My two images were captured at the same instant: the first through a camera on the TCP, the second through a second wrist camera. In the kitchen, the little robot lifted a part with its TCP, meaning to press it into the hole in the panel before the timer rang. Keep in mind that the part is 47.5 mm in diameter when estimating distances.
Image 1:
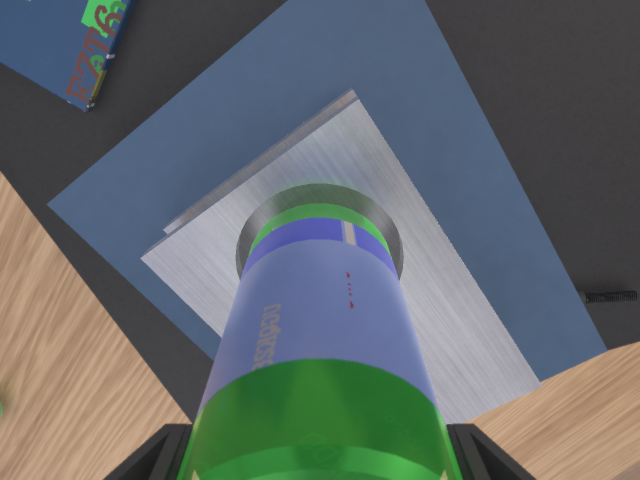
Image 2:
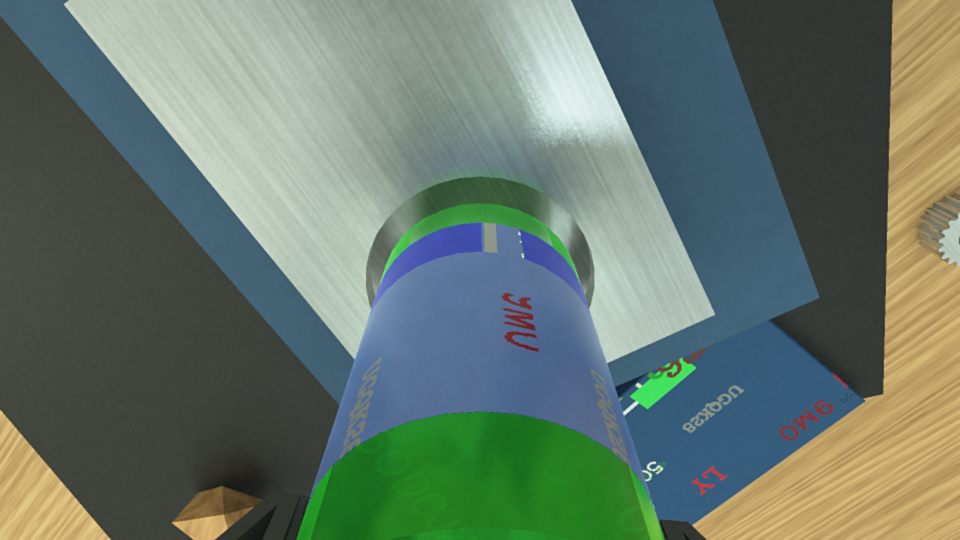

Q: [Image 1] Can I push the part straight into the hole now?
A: Yes. It's lined up and straight, so slide it straight in.
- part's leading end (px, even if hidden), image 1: [319, 267]
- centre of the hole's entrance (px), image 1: [319, 263]
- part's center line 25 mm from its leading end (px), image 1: [319, 311]
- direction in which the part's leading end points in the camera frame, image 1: [0.00, -0.45, 0.89]
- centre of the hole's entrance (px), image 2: [480, 286]
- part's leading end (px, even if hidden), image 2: [480, 291]
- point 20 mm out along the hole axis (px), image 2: [480, 330]
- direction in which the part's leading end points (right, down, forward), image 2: [0.00, -0.45, 0.89]
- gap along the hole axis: 2.5 mm
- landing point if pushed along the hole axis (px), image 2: [480, 286]
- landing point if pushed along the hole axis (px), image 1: [319, 263]

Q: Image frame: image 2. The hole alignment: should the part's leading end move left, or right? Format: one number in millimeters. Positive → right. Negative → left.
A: 0.0
